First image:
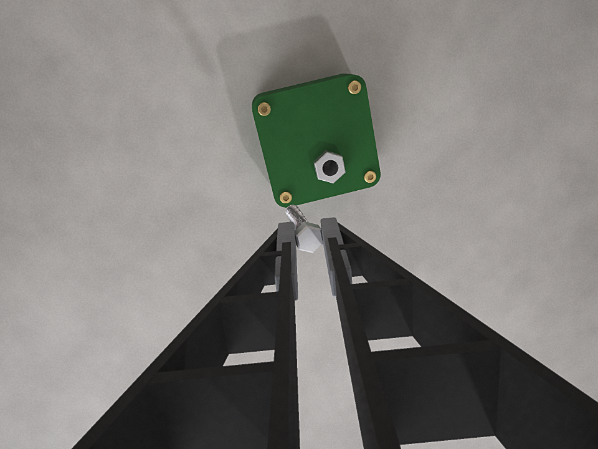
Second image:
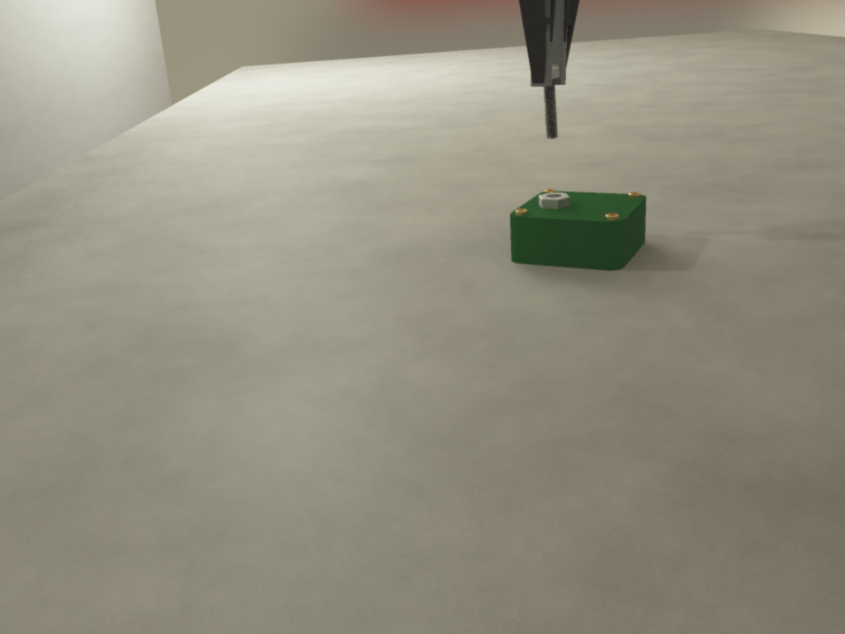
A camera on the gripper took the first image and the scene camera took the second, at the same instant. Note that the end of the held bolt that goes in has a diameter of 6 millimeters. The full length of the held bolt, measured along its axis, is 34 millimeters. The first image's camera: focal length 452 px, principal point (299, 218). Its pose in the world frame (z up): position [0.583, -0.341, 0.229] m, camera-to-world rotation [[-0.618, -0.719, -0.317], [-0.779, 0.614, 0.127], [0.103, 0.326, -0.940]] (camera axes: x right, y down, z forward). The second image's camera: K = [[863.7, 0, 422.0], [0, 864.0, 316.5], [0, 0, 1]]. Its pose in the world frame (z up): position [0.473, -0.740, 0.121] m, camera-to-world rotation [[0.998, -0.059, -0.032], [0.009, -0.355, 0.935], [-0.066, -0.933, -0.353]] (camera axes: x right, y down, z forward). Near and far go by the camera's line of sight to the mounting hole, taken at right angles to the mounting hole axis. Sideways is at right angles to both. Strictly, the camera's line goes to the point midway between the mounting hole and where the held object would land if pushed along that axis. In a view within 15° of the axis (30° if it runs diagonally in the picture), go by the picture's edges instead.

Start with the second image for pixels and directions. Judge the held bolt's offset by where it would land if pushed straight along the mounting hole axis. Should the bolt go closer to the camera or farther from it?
Closer

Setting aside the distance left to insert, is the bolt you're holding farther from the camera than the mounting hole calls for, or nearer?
Farther

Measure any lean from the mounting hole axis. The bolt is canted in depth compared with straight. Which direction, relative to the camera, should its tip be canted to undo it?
Toward the camera

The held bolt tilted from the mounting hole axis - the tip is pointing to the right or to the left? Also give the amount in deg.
2 degrees right

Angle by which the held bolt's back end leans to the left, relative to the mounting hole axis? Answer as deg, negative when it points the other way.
2

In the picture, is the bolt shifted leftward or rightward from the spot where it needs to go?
It's shifted leftward.

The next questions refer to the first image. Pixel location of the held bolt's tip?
(292, 211)

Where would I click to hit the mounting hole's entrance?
(330, 168)

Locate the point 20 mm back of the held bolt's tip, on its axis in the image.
(302, 227)

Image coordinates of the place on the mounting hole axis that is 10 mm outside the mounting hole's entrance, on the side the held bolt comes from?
(334, 173)

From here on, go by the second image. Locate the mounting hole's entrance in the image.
(554, 195)

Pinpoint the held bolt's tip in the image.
(551, 137)

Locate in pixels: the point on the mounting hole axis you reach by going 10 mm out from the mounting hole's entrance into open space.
(553, 174)

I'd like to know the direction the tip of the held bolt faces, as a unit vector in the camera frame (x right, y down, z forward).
[0.12, 0.90, 0.43]

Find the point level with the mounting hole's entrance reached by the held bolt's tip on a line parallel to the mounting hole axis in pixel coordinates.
(552, 184)

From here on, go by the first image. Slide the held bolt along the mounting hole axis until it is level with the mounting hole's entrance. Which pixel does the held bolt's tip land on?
(288, 195)
